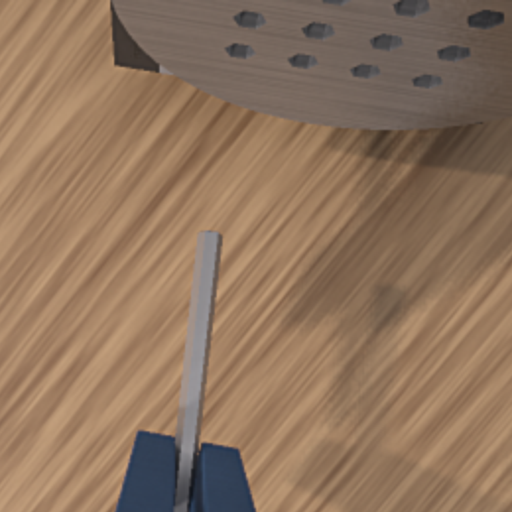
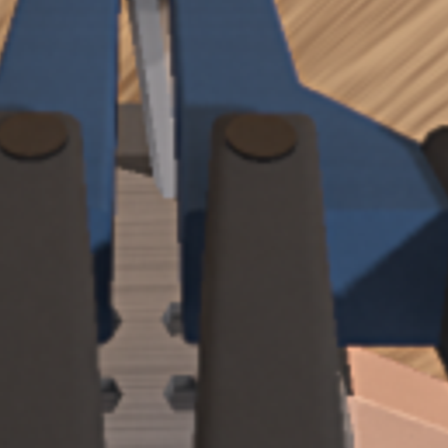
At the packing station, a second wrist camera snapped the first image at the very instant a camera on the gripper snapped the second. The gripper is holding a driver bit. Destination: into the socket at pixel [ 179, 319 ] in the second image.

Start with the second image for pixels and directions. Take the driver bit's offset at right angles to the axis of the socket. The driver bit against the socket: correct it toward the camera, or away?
toward the camera
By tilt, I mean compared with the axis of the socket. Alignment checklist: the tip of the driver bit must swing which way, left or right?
left
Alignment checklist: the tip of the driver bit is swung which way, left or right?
right
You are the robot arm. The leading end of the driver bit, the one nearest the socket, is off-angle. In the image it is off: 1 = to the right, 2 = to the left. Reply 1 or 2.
1
